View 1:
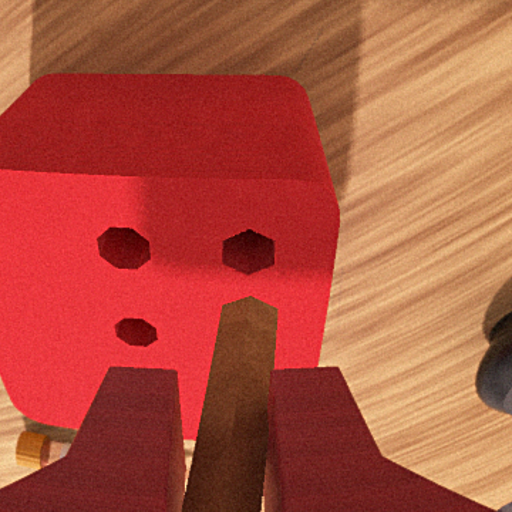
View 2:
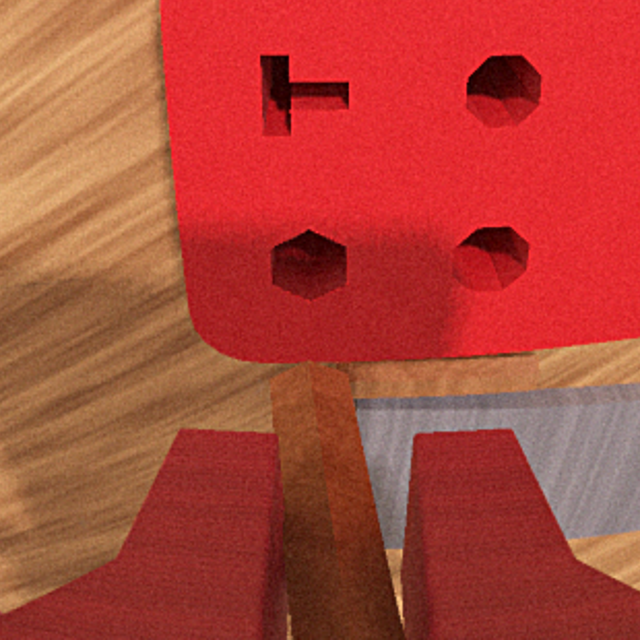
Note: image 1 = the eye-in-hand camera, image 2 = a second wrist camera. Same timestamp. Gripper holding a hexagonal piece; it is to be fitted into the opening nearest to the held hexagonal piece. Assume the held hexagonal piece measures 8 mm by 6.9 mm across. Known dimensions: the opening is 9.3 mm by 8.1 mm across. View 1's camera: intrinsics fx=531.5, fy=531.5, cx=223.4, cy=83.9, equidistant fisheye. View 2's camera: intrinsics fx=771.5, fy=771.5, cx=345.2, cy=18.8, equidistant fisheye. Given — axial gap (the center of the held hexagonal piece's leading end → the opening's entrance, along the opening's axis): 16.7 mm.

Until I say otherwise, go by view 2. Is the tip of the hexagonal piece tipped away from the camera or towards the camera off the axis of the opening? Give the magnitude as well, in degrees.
Away, 1 degree

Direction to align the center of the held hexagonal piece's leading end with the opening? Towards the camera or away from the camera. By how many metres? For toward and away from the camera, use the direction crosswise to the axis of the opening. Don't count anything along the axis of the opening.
Towards, 0.0029 m

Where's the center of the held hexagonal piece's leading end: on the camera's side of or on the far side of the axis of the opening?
Far side

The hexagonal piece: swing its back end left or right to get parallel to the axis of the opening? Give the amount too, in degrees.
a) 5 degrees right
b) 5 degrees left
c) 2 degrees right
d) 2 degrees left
b

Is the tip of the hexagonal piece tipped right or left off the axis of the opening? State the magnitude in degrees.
Left, 5 degrees
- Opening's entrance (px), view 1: (248, 253)
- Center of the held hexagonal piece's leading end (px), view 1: (250, 316)
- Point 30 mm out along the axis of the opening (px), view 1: (247, 414)
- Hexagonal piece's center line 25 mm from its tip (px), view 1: (225, 493)
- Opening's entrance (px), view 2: (309, 267)
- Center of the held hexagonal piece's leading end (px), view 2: (309, 391)
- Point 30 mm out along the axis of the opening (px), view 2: (309, 477)
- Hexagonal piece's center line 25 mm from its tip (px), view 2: (343, 622)
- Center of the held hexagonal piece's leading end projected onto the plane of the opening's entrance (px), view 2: (309, 289)
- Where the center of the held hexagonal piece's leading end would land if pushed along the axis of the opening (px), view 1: (249, 238)
